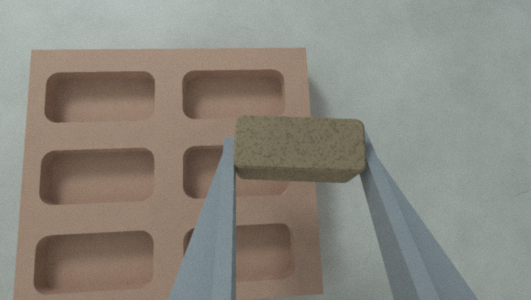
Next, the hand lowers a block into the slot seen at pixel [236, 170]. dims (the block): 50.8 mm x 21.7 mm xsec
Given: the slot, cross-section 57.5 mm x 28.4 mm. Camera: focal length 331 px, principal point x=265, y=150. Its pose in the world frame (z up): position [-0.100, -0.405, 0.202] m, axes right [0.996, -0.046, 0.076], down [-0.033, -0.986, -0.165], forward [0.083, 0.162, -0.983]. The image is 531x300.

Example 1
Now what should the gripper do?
Swing the block's upper end 3° right and 6° down in the image, pivoting on its lower end. Roll it 5° counterclockwise, as seen from its upper end. Shift the block 26 mm left and 2 mm down in the image. Then guide it straight in.
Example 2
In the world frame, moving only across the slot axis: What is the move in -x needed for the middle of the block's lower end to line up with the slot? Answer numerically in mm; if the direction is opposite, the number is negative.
+26
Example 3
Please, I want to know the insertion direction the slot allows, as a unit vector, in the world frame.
[0.00, 0.00, -1.00]
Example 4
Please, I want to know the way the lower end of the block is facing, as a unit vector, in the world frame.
[0.05, -0.12, -0.99]
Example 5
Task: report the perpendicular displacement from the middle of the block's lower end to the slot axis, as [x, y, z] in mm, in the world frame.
[-26.2, -1.3, 0.0]
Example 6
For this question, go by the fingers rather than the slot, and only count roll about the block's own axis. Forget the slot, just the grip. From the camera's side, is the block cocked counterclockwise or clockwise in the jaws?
clockwise
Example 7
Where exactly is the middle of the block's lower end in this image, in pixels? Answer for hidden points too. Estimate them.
x=294, y=158
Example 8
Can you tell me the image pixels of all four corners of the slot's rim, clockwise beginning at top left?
x=182, y=146, x=287, y=142, x=290, y=194, x=183, y=199
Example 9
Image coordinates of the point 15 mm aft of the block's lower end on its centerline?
x=297, y=148
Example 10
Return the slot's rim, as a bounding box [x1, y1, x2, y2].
[182, 142, 290, 199]
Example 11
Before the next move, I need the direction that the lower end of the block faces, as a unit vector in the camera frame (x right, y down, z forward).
[-0.02, 0.28, 0.96]
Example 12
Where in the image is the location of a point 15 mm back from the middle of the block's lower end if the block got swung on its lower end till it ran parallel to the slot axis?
x=299, y=152
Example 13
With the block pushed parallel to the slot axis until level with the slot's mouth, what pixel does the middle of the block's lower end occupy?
x=284, y=166
